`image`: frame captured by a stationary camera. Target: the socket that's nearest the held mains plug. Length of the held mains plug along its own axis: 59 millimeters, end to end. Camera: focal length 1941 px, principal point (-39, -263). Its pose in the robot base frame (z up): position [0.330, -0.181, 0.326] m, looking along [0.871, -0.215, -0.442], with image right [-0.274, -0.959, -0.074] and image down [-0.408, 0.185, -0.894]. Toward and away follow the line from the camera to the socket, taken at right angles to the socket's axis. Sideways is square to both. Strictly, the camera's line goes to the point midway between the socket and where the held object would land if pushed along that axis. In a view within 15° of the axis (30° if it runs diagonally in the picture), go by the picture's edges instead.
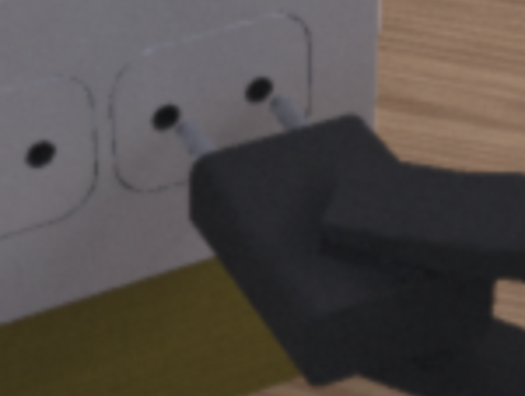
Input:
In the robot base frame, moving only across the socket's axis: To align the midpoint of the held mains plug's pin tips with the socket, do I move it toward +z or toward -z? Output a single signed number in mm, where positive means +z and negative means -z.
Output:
1.8
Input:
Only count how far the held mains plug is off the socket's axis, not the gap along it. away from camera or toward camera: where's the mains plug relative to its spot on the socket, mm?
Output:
away from camera, 3.0 mm
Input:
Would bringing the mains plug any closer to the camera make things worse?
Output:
No
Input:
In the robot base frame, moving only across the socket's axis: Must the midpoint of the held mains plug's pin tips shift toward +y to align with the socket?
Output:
yes
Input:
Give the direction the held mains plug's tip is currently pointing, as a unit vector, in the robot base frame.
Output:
[1.00, 0.07, 0.00]
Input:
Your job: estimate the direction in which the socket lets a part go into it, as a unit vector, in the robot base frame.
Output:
[1.00, 0.07, 0.00]
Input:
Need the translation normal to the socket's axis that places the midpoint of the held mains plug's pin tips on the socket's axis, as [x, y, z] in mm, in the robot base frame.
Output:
[-0.2, 2.7, 1.8]
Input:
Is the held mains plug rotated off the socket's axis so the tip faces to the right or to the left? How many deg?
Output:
0 deg
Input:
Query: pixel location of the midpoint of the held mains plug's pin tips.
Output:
(231, 115)
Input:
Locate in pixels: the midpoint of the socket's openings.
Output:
(212, 103)
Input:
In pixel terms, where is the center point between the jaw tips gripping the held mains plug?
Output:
(334, 256)
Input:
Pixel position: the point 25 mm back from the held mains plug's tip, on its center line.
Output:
(298, 196)
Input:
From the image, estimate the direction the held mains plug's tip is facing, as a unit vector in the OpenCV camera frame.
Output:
[-0.34, -0.39, 0.85]
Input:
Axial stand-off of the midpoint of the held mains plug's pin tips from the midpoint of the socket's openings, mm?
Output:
2.3 mm
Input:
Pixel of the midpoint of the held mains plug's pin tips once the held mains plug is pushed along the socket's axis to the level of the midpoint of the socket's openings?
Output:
(226, 108)
